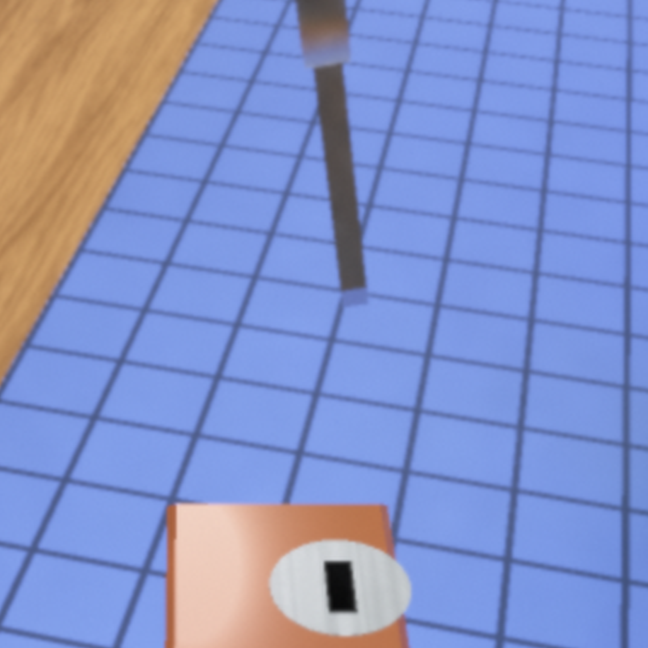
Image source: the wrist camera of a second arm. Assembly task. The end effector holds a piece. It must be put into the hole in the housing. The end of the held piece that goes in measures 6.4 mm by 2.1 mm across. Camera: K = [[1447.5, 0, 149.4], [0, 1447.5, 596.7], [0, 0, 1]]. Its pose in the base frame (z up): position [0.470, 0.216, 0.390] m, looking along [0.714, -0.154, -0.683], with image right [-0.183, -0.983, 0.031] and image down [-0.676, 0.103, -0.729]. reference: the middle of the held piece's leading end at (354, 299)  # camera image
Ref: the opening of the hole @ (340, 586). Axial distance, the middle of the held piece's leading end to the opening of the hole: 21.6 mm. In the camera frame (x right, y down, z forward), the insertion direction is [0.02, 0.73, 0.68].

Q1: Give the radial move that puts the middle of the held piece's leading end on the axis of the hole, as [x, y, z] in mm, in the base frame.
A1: [-11.9, 3.1, 0.0]

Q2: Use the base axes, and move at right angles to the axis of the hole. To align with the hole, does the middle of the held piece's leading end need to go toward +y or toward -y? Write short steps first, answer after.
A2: Move to the right ≈ 1.0 mm, along [-0.33, -0.94, 0.05]
Move away from the viewer ≈ -12.3 mm, along [0.94, -0.33, 0.01]
y: 1.0 × -0.94 + -12.3 × -0.33 = 3.1 mm
Answer: +y

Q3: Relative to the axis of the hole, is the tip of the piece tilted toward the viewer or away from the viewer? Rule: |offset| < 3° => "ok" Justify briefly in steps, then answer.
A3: If it were straight, the piece would be seen about 59° from end-on
It's seen about 58° from end-on
Its back end leans 59 - 58 = 1° toward the viewer, so its tip points away from the viewer
Answer: ok

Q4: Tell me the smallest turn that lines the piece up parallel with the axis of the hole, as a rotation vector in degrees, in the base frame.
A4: [10, -2, 0]

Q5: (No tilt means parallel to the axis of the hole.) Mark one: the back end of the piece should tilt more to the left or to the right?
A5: right

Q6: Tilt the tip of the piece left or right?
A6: Left

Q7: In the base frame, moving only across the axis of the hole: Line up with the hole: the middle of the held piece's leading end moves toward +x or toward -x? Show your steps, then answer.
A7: Move to the right ≈ 1.0 mm, along [-0.33, -0.94, 0.05]
Move away from the viewer ≈ -12.3 mm, along [0.94, -0.33, 0.01]
x: 1.0 × -0.33 + -12.3 × 0.94 = -11.9 mm
Answer: -x

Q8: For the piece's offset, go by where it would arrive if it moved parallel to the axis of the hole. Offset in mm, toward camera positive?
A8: -12.3 mm

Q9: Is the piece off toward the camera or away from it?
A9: away

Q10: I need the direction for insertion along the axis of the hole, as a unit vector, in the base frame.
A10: [-0.01, -0.05, -1.00]

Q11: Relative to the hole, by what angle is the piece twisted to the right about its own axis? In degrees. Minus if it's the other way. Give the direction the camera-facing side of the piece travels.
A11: -1
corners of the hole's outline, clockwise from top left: (323, 561), (351, 561), (357, 613), (328, 613)
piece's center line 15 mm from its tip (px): (335, 134)
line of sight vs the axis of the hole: 48°
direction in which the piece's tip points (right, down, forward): [0.19, 0.71, 0.67]
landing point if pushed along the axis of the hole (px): (336, 498)
